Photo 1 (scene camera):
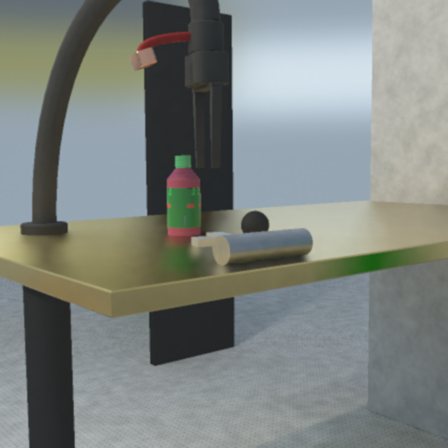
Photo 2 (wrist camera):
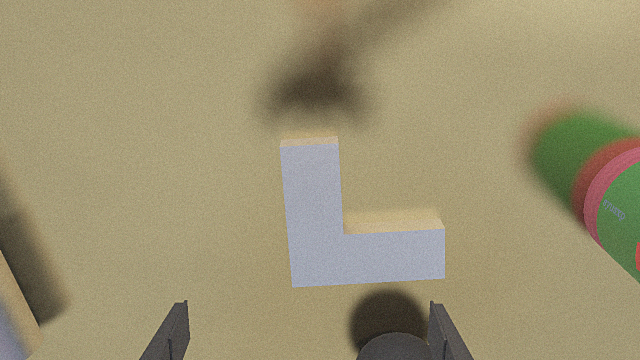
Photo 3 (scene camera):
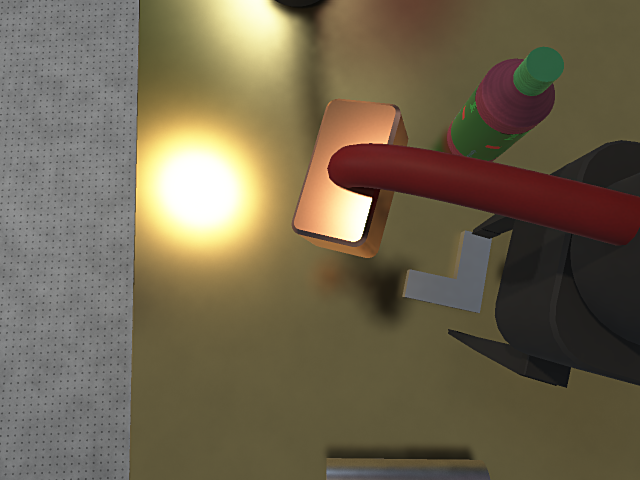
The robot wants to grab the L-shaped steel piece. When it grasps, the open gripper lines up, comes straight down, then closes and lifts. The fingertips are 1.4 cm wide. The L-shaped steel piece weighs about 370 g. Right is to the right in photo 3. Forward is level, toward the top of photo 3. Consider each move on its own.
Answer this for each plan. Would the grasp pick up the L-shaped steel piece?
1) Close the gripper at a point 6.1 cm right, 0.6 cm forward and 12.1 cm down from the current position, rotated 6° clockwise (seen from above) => No.
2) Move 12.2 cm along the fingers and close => Yes.
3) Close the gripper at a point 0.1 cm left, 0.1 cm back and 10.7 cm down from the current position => No.
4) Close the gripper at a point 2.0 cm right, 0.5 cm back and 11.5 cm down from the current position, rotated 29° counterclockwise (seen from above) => Yes.
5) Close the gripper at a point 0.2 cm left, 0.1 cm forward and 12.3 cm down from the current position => Yes.
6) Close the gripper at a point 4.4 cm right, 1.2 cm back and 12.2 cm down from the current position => No.
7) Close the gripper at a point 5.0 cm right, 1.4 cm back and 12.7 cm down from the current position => No.
